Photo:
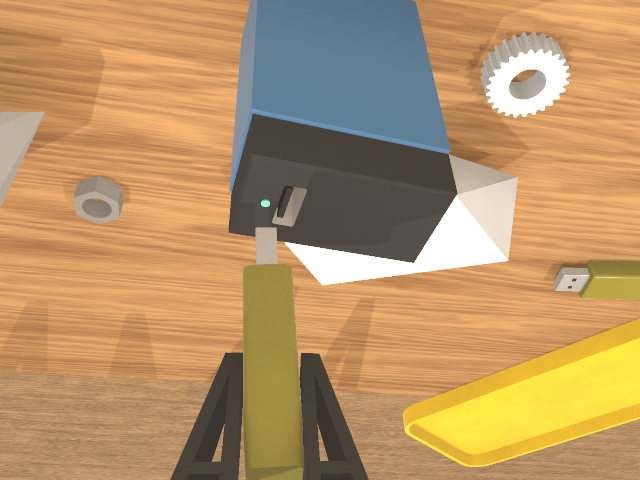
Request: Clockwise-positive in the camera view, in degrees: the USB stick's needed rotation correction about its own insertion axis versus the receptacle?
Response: 13°
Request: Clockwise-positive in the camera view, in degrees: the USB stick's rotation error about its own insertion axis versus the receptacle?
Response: -13°
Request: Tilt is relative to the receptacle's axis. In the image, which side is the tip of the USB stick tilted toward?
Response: Left
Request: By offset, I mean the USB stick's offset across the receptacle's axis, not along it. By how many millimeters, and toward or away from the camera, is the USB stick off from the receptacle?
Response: 4.7 mm away from the camera.
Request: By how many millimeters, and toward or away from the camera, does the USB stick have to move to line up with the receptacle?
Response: 4.7 mm toward the camera.
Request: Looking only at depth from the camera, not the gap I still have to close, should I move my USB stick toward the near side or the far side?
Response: Toward the near side.
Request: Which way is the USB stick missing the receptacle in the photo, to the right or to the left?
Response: It's missing it to the left.
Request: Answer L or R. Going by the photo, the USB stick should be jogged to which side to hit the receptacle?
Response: R
